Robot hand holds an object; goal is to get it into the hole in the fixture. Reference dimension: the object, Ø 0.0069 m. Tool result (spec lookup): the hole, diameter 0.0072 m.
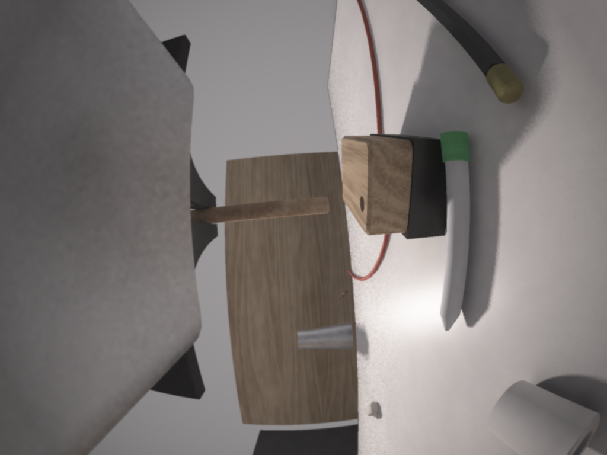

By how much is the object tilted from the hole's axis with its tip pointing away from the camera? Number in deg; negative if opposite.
-2

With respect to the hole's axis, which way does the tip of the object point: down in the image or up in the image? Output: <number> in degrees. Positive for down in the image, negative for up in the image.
-1

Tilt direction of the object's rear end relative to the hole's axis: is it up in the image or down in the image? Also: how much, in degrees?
Down, 1 deg

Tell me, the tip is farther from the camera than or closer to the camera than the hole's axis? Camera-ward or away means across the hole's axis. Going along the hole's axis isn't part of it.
Closer

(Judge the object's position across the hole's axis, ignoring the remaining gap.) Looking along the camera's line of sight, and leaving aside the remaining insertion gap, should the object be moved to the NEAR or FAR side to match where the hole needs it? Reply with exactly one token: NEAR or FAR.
FAR

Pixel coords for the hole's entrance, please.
x=362, y=203

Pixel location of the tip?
x=328, y=204

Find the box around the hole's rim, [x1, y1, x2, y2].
[360, 195, 364, 211]

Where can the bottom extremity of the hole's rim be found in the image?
x=362, y=211

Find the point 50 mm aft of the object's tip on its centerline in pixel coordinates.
x=213, y=215

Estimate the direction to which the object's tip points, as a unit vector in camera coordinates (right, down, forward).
[1.00, -0.08, -0.02]

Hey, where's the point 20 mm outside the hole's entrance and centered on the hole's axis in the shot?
x=316, y=206

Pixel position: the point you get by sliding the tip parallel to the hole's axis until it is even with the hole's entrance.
x=364, y=202

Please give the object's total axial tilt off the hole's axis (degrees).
2 deg
